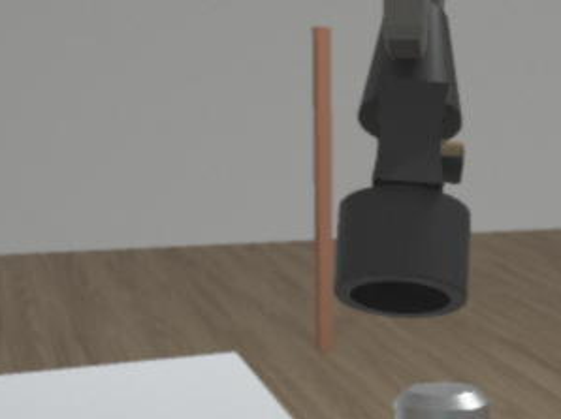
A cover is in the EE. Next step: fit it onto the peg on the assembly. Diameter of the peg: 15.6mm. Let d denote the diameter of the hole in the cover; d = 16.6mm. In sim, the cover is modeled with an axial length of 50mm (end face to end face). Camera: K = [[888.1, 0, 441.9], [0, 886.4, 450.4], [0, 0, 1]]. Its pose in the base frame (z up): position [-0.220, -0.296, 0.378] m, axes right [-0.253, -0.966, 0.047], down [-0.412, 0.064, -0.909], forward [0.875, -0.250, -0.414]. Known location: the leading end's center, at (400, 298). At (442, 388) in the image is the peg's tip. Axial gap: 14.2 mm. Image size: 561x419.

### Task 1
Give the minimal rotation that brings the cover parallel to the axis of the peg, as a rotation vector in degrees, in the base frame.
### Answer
[-8, -22, 2]

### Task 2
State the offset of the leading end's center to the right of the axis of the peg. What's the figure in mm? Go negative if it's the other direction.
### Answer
-6.8

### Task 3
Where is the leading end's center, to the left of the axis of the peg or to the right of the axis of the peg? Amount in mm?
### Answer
left, 6.8 mm

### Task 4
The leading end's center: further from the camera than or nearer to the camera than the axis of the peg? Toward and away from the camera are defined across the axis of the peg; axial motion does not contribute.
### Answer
further

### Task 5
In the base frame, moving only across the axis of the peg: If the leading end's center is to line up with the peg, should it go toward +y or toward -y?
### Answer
-y

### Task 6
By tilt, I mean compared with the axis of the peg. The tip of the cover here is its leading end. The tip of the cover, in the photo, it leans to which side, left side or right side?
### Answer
left

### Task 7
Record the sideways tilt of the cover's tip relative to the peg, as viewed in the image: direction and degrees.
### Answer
Left, 3°

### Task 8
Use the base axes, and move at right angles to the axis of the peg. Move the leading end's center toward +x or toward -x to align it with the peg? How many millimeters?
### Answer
-x, 6.7 mm

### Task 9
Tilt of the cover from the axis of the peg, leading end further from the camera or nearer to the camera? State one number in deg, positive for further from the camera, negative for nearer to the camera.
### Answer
-23

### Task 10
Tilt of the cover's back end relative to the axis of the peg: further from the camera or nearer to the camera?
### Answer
further

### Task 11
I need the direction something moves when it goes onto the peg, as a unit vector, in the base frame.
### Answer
[-0.18, 0.00, -0.98]

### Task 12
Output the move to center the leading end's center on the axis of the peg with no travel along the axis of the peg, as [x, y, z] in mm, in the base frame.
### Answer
[-6.7, -5.3, 1.3]

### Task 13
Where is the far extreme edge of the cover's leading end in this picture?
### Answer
(400, 318)

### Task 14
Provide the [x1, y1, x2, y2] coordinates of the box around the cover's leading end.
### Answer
[333, 274, 467, 318]

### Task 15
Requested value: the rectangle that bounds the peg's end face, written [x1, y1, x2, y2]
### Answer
[407, 382, 477, 395]

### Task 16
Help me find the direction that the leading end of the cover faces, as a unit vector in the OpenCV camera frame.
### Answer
[-0.05, 0.99, -0.15]

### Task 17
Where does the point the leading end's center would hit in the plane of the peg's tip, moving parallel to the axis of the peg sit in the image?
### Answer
(401, 383)

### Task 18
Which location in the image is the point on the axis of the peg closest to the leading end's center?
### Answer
(442, 301)

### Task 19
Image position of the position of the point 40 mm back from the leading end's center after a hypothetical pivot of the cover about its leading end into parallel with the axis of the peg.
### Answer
(397, 35)
